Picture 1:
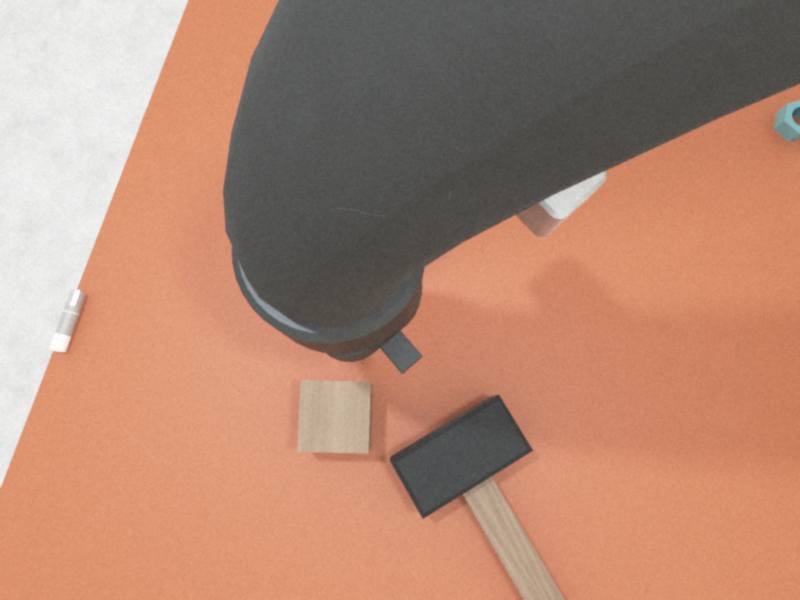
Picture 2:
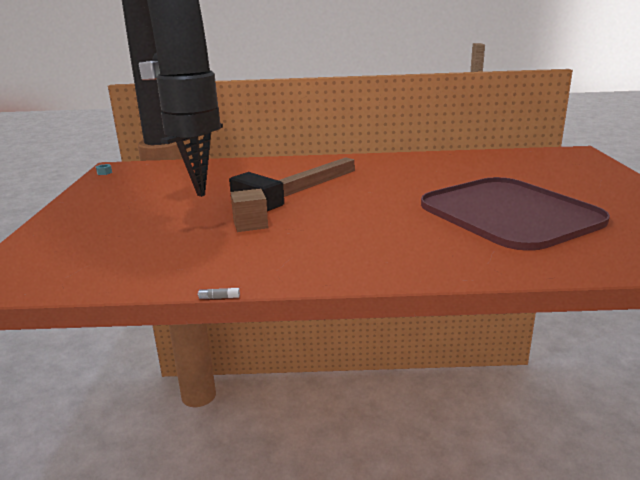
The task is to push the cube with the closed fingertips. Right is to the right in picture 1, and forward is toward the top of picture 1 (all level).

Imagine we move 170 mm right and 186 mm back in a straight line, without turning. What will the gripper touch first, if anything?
Nothing
